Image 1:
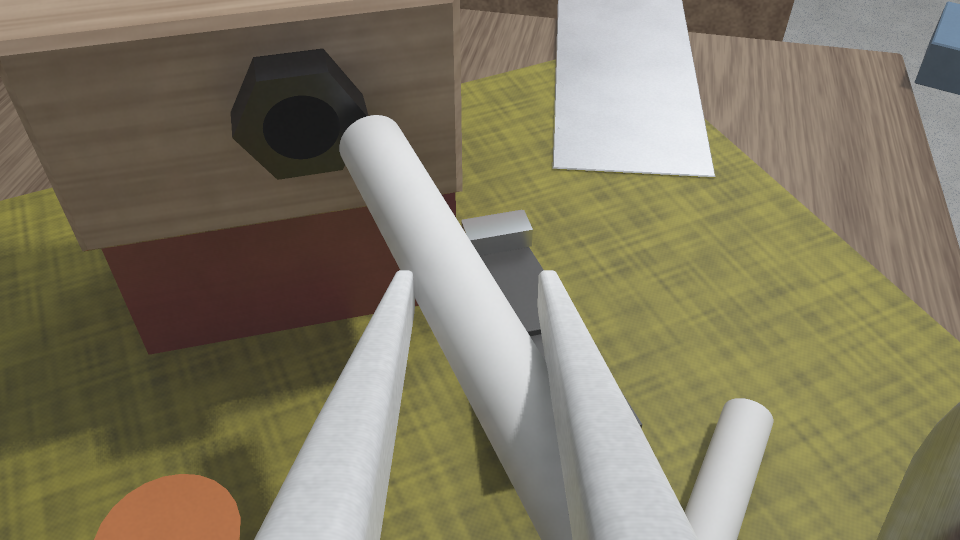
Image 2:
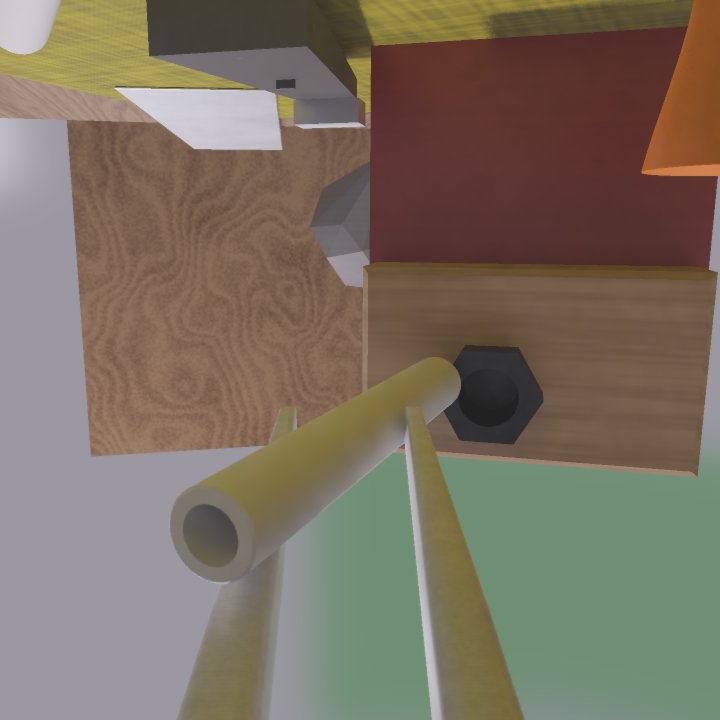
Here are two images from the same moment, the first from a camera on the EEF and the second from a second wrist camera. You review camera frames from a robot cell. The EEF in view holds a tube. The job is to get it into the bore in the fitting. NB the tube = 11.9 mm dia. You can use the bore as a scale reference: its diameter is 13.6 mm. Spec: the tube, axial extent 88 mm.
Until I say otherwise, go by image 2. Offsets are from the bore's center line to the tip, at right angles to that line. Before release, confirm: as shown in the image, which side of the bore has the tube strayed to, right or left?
Left
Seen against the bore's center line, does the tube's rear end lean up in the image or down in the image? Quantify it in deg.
Up, 1°
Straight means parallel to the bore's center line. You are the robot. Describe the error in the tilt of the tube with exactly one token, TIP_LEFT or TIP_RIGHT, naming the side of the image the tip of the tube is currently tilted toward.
TIP_RIGHT
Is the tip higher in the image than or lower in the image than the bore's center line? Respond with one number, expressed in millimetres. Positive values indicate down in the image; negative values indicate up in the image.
-3
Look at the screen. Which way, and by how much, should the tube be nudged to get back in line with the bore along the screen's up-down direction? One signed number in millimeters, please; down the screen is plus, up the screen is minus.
+3 mm
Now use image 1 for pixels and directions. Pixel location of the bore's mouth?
(301, 128)
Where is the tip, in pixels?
(370, 143)
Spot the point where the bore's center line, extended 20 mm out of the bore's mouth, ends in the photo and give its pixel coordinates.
(314, 198)
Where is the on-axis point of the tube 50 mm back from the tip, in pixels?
(482, 337)
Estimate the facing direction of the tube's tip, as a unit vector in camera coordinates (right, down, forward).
[-0.40, -0.66, 0.64]
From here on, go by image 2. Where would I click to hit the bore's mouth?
(488, 398)
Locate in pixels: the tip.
(435, 382)
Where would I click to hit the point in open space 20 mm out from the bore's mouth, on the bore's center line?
(482, 422)
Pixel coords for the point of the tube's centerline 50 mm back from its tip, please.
(345, 443)
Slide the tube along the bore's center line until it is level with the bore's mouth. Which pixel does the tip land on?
(436, 380)
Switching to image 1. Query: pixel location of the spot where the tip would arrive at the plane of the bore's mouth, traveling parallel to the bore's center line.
(368, 134)
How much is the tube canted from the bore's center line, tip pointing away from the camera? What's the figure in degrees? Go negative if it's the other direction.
-1
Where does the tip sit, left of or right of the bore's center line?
Right
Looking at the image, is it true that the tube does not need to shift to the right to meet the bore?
Yes
